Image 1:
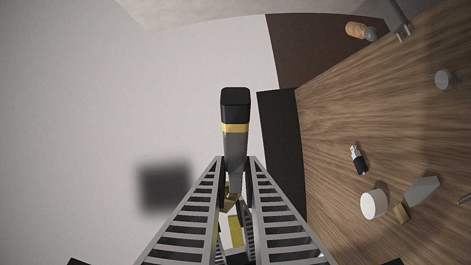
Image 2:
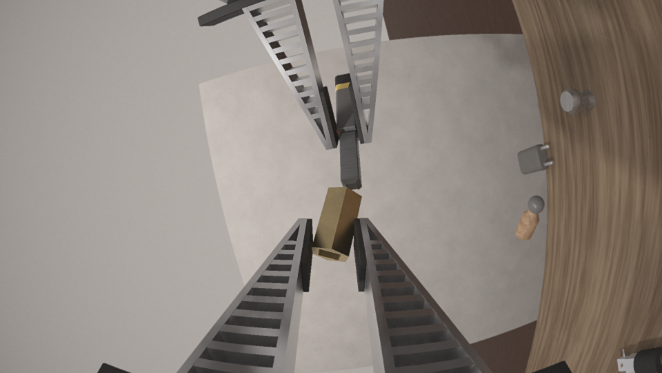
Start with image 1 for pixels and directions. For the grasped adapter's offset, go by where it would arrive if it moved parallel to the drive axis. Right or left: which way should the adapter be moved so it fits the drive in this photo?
right

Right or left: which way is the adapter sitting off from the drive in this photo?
left

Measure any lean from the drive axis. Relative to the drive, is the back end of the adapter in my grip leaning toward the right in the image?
No

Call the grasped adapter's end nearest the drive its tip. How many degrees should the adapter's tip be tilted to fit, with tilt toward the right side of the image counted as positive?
-14°
